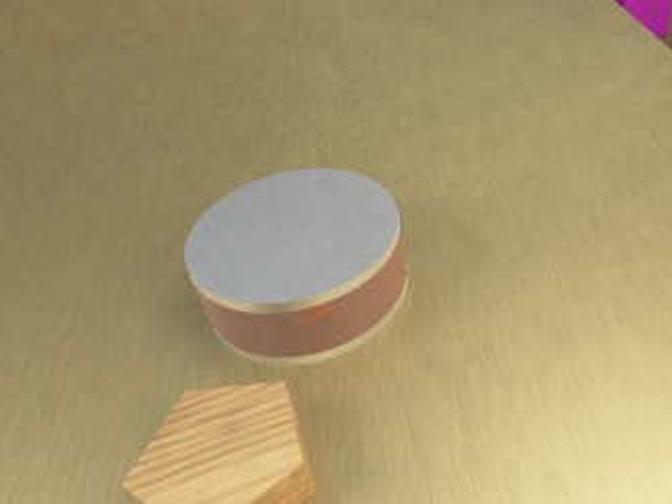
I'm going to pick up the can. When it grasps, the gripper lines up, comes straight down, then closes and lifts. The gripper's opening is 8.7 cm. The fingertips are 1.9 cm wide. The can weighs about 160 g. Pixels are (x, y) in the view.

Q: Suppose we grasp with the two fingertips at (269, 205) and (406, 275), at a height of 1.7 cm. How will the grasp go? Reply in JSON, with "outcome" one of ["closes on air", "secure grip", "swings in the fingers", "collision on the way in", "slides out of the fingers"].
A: {"outcome": "secure grip"}
